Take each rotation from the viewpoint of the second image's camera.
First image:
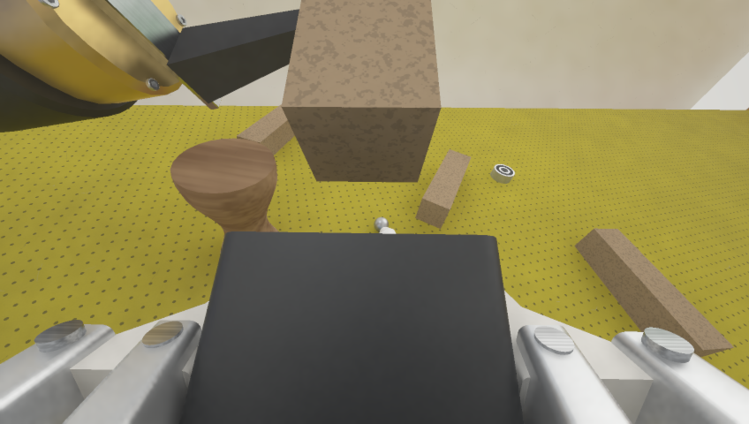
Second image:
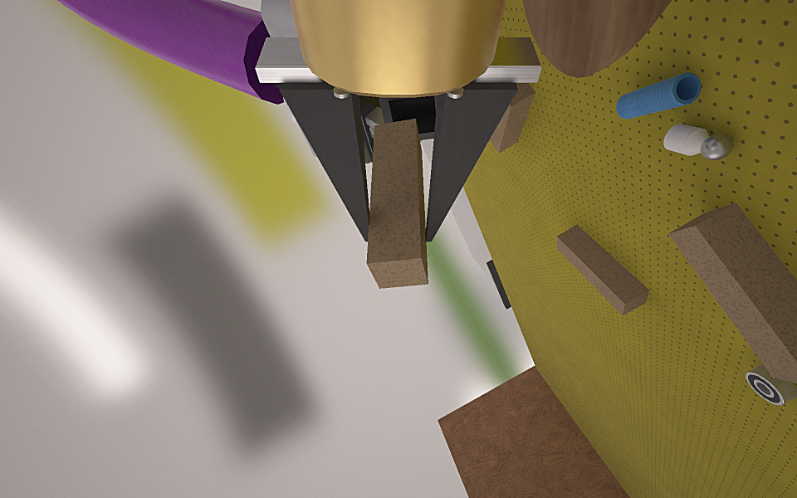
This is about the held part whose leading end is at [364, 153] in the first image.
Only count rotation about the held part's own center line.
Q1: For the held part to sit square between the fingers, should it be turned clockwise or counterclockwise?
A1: clockwise
